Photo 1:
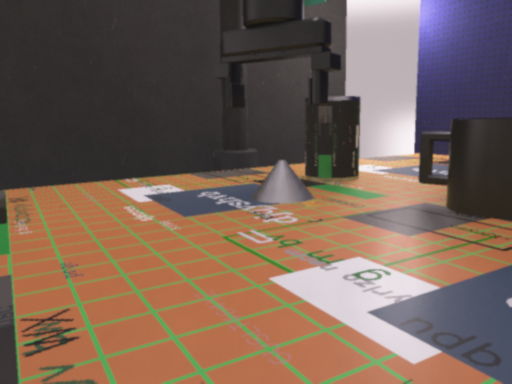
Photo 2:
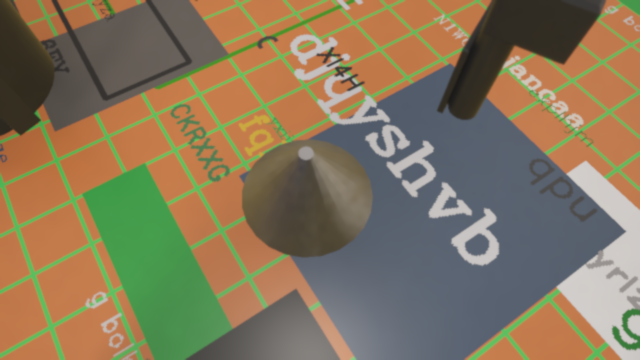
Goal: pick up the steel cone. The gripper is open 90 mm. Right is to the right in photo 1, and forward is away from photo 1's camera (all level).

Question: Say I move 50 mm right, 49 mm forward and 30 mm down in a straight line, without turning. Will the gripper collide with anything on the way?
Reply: No.
